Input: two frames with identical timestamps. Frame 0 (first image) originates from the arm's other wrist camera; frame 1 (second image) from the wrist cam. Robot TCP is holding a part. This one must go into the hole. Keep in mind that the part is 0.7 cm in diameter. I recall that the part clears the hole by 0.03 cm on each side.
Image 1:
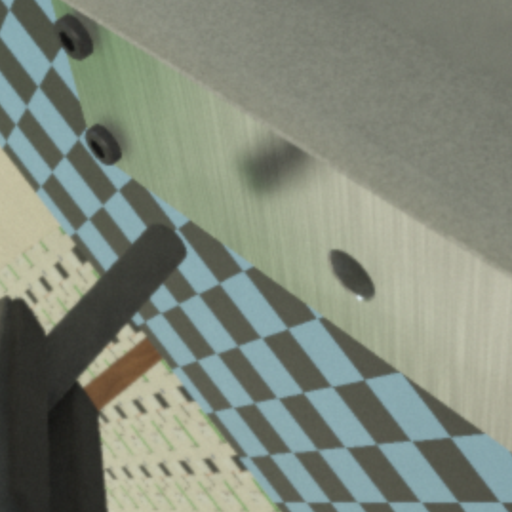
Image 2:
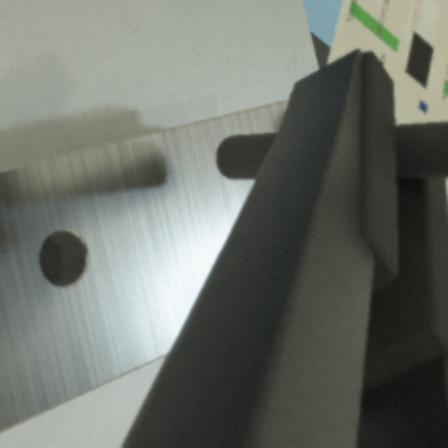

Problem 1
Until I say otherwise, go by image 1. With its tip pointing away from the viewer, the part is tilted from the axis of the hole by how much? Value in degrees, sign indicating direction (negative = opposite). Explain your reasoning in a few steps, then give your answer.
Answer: If it were straight, the part would be seen about 70° from end-on
It's seen about 57° from end-on
Its rear end leans 70 - 57 = 13° toward the viewer, so its tip points away from the viewer
=> +13
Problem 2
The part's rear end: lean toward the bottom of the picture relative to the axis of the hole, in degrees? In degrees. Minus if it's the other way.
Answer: +9
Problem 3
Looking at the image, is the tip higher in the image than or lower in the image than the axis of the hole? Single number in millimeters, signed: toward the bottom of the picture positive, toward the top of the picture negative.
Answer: -18.8
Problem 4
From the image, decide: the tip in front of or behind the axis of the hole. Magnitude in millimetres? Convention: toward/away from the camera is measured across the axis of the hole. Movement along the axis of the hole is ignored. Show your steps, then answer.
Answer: Image 1: tip at [166, 242], hole at [350, 275]
Image 2: tip at [235, 157], hole at [64, 257]
Let g be the gap along the axis, d the offset away from image 1's camera, and s the offset downward in image 1
s ≈ -18.8 mm
In image 1 it looks 16.5 mm out along the axis: 0.9 g + 0.44 d + 0.03 s = 16.5
In image 2 it looks -10.5 mm across the axis (down is positive): -0.89 d - 0.46 s = -10.5
Solving: g = 8.4 mm, d = 21.5 mm
=> 21.5 mm behind
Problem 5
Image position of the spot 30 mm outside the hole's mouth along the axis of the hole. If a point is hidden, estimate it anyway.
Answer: [175, 424]
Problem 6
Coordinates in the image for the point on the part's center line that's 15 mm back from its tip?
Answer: [103, 311]
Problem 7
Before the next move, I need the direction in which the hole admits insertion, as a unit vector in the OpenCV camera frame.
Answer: [0.75, -0.57, 0.33]
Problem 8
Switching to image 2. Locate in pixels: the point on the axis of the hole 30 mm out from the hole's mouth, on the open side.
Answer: [216, 230]
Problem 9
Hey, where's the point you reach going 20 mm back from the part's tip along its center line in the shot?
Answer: [310, 154]
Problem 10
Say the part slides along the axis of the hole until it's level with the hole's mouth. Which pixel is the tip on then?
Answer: [197, 166]
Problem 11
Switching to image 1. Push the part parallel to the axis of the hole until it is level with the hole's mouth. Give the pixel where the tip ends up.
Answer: [210, 208]
